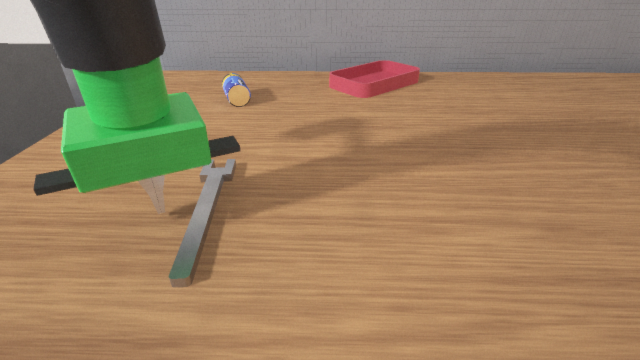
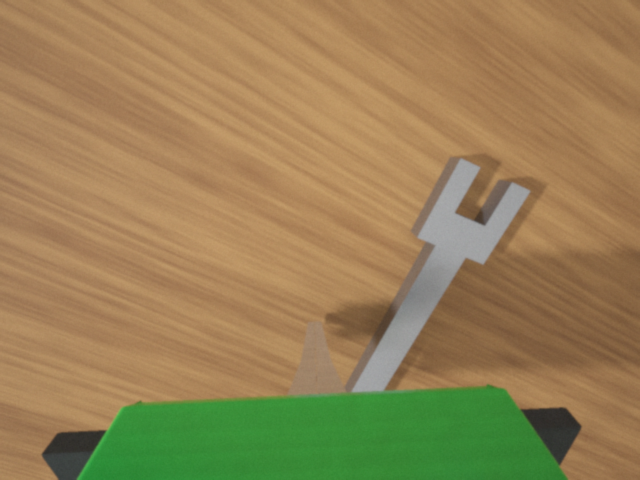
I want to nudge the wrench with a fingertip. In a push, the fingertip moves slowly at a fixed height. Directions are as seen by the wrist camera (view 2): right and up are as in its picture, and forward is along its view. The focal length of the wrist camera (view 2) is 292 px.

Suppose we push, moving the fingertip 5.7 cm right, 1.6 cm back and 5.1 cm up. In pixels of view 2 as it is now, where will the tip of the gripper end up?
(471, 197)

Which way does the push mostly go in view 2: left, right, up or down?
right

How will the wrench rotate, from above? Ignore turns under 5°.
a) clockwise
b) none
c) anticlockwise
a
